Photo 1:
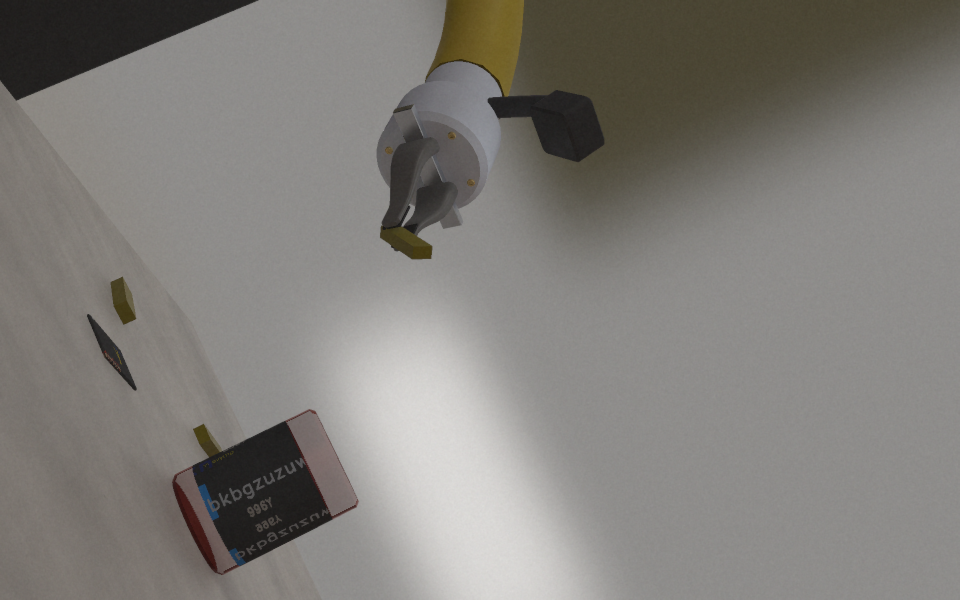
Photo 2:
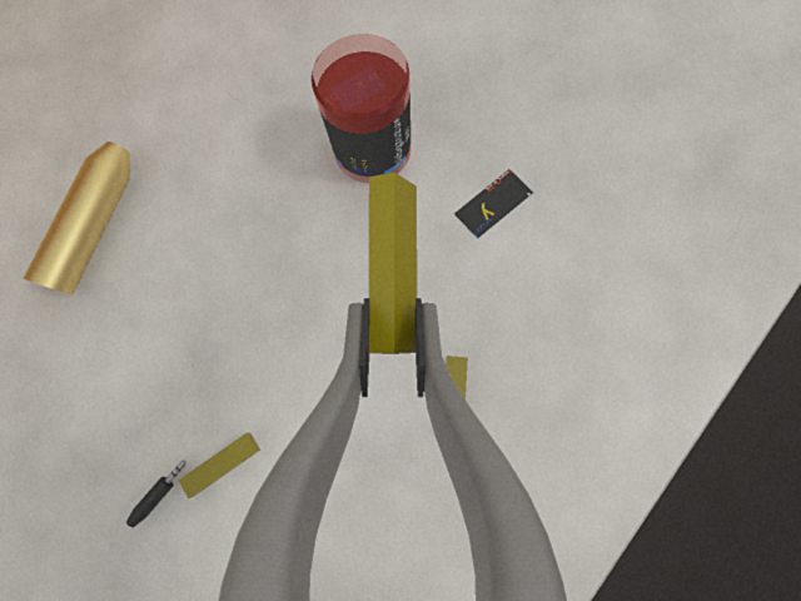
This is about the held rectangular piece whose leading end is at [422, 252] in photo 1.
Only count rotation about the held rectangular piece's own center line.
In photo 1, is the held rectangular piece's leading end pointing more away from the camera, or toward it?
Toward

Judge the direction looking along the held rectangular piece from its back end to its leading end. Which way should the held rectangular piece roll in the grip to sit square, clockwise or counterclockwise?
Clockwise
